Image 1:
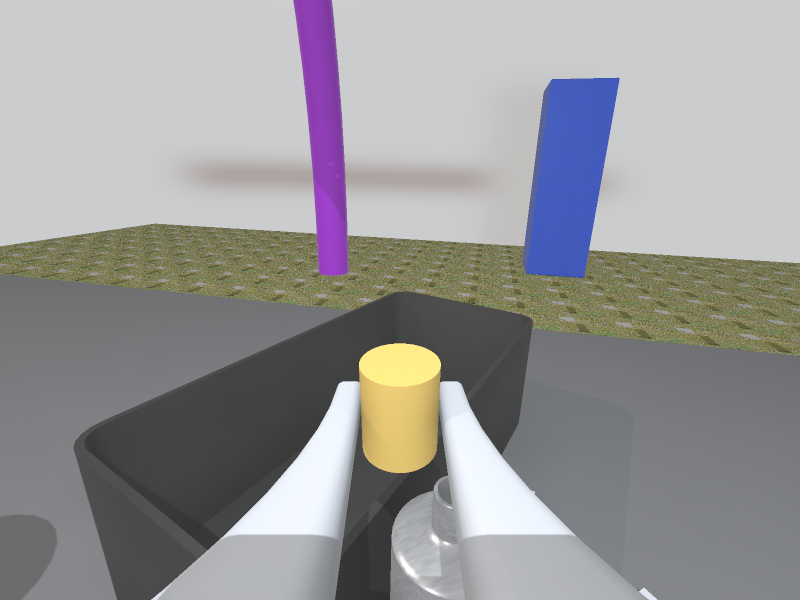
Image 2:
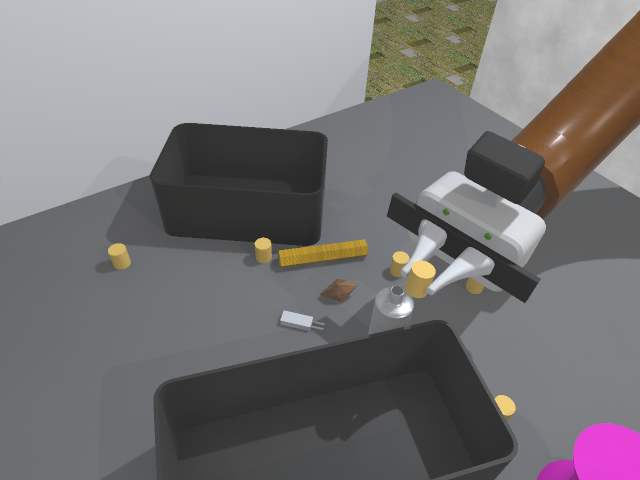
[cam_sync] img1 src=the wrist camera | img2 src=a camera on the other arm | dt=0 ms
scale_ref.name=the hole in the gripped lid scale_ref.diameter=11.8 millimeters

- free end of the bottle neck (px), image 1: x=455, y=490
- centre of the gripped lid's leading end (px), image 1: x=399, y=444
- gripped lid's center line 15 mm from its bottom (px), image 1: x=399, y=385
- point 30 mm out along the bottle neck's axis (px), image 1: x=466, y=372
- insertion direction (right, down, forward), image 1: [-0.02, 0.95, 0.31]
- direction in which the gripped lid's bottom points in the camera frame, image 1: [0.00, 0.93, 0.37]
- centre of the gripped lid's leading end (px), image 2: x=416, y=289
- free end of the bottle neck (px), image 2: x=397, y=290
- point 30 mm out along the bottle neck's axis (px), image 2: x=404, y=262
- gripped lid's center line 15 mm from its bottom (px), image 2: x=421, y=274
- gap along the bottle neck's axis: 12.5 mm
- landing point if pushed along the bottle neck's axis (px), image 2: x=412, y=300
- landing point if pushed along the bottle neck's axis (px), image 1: x=398, y=491
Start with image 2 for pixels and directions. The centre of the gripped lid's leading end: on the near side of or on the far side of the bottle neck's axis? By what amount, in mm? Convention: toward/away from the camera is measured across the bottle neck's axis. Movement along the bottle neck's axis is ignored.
near side, 4.8 mm
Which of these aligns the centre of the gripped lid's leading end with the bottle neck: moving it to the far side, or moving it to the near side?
far side
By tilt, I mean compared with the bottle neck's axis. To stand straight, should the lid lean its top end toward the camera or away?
toward
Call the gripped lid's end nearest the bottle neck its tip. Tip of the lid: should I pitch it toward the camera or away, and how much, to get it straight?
Away, 3°
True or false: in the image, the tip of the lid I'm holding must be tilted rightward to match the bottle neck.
True
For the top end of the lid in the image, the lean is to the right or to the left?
right
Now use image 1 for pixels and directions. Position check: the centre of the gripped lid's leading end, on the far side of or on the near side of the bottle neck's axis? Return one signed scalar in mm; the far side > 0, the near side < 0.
-1.9
